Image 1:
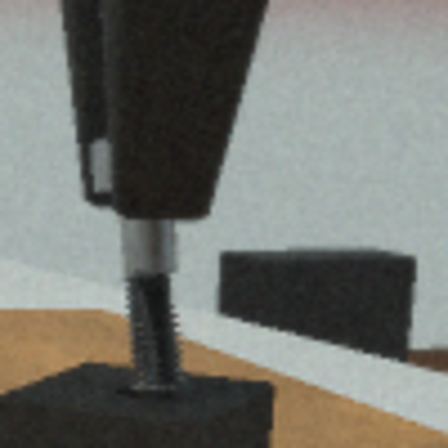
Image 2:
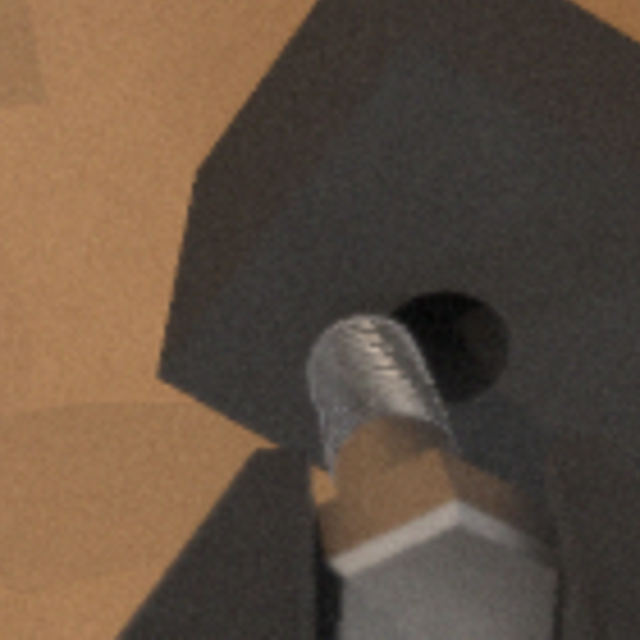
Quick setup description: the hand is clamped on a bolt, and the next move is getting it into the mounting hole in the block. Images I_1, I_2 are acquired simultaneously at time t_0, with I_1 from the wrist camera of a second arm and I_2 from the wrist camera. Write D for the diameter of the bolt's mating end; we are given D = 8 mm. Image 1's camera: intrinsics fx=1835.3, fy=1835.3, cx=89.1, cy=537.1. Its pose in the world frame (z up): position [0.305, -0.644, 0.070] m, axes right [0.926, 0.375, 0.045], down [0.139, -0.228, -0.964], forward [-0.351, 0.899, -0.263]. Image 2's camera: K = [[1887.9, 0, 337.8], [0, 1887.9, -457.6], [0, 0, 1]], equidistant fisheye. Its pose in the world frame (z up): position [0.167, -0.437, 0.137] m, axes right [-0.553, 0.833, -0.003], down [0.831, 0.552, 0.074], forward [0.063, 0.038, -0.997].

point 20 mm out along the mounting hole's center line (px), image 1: [154, 255]
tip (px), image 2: [363, 365]
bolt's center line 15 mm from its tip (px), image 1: [151, 283]
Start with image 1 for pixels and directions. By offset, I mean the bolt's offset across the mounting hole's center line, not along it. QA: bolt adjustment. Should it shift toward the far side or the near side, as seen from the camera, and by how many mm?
Far side, 5.3 mm
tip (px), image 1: [159, 389]
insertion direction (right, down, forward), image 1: [-0.04, 0.96, 0.26]
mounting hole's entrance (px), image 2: [443, 348]
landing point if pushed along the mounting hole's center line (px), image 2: [363, 353]
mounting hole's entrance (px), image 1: [147, 393]
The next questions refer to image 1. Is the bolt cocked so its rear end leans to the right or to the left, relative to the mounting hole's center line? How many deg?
7° left
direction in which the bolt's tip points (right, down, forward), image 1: [0.08, 0.98, 0.18]
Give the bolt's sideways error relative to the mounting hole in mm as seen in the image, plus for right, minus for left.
+1.6 mm
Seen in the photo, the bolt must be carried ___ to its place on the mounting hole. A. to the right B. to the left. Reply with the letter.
B
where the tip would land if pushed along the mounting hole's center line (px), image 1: [158, 400]
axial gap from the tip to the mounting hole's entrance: 1.7 mm
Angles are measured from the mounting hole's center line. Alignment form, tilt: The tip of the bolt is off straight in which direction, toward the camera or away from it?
The tip is off straight by 5° toward the camera.
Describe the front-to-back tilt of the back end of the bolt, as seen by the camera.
Leaning away from the camera
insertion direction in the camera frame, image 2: [0.00, -0.07, 1.00]
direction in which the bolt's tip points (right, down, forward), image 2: [-0.11, 0.03, 0.99]
